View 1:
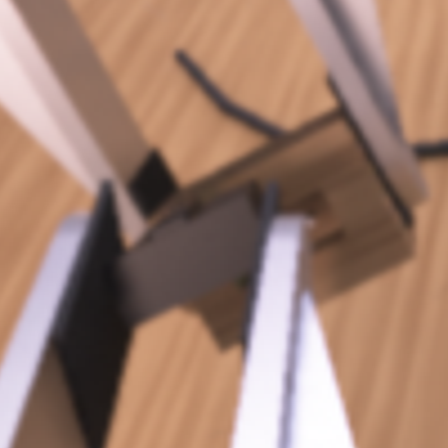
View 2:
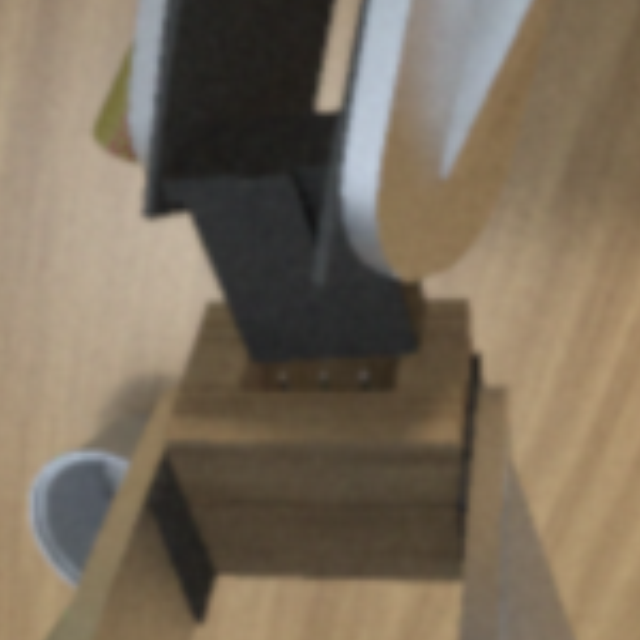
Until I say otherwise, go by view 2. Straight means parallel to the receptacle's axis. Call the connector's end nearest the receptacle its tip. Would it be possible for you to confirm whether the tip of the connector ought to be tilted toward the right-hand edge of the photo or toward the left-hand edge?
It ought to be tilted toward the left-hand edge.
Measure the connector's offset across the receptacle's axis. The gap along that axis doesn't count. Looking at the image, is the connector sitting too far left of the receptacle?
No
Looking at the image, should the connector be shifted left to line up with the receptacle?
Yes
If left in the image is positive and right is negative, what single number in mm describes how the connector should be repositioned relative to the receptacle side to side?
+2.3 mm
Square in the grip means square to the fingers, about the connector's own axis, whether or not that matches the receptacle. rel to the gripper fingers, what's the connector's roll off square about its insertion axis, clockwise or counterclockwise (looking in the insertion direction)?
counterclockwise
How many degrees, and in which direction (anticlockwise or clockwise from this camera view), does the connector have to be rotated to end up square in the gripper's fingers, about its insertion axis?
27°, clockwise
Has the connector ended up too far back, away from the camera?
No
